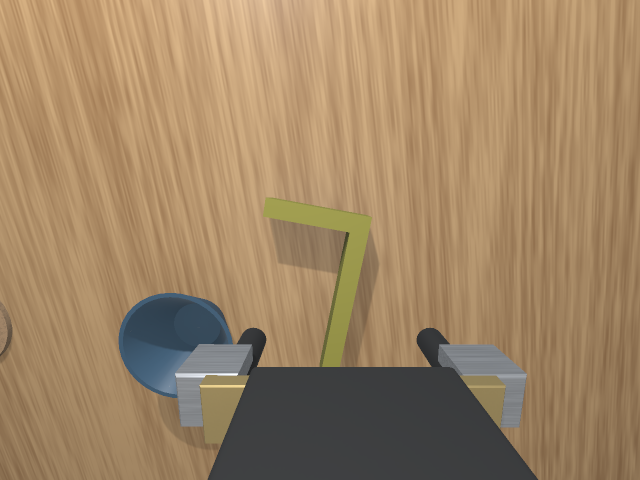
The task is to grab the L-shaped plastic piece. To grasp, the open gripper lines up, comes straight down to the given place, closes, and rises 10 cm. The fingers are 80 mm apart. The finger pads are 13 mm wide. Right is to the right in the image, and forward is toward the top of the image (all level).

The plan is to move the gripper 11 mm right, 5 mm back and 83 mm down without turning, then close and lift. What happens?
It's held firmly, and lifts cleanly.

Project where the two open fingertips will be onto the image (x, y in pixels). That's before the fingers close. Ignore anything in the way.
(300, 291) and (394, 291)

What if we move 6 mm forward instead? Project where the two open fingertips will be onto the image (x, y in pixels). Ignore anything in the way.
(266, 327) and (416, 327)

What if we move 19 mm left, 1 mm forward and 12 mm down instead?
(238, 326) and (375, 326)

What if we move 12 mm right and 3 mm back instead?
(289, 343) and (437, 343)

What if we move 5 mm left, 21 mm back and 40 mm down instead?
(272, 335) and (386, 335)

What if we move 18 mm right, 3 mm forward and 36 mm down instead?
(303, 305) and (423, 305)

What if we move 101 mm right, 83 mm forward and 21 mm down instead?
(449, 183) and (592, 182)

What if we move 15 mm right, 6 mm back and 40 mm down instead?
(300, 315) and (416, 314)
